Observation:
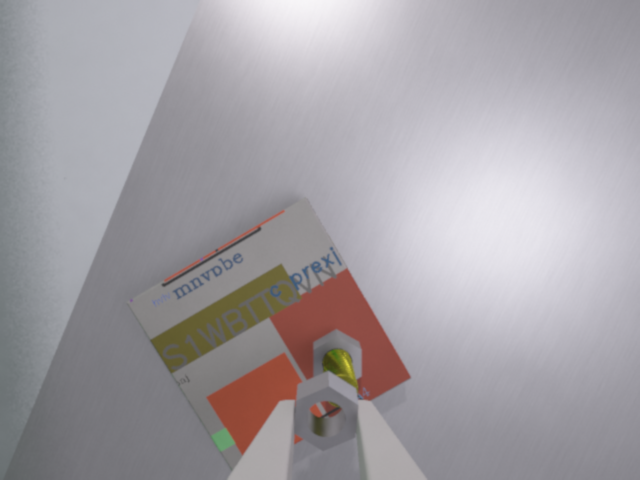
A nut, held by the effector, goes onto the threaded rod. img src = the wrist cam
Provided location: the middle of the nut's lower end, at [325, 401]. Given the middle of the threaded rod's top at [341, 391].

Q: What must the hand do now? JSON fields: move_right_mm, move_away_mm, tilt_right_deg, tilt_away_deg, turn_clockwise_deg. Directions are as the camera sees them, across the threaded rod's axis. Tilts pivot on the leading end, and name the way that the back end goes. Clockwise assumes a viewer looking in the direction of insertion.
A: {"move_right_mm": 4.6, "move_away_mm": -1.2, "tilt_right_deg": 1, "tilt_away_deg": -6, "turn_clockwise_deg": 0}
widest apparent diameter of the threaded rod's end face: 34 px
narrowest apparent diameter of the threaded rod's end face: 33 px
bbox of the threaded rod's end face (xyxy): [324, 375, 357, 407]
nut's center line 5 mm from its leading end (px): [325, 411]
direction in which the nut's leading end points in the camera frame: [0.00, -0.18, 0.98]
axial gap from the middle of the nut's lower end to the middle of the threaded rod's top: 3 mm
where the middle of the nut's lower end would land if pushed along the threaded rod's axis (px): [325, 396]
